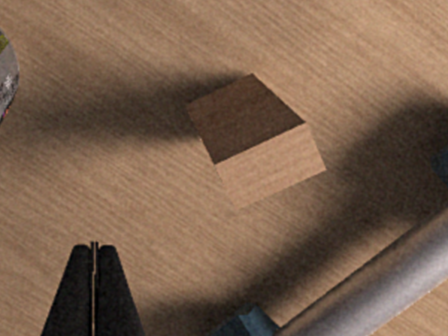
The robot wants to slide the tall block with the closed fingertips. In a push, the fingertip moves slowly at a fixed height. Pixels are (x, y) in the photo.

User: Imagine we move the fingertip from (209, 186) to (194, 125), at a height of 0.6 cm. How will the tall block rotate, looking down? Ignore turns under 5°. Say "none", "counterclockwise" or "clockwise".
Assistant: clockwise

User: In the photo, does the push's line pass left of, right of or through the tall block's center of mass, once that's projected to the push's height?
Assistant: Left of it

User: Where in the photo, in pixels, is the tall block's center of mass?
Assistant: (245, 133)

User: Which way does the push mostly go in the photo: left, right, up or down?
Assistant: up
